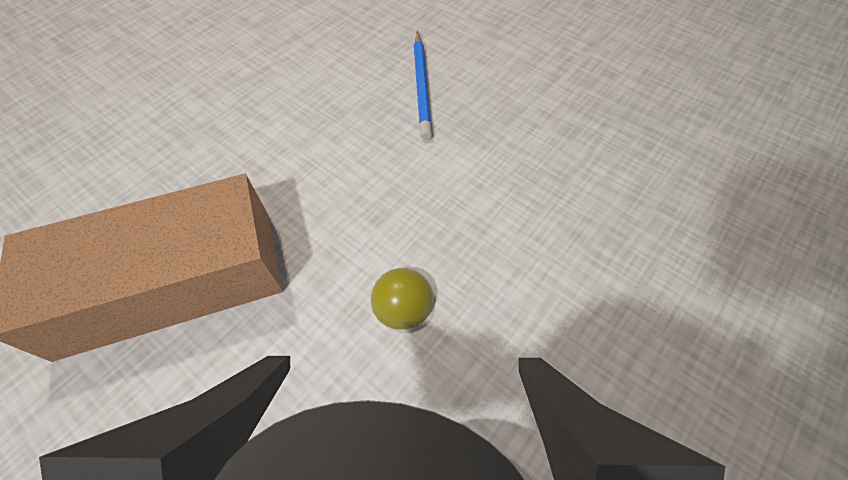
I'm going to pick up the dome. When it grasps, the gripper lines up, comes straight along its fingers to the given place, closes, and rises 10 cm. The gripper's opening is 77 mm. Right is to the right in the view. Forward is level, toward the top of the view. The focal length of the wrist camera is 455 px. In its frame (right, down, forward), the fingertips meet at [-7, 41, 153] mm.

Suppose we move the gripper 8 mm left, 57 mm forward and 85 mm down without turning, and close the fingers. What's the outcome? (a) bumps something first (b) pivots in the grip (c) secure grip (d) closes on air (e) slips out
c

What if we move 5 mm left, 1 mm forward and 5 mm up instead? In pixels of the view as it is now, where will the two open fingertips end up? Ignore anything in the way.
[272, 355] and [506, 357]

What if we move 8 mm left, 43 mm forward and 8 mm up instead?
[280, 241] and [487, 241]
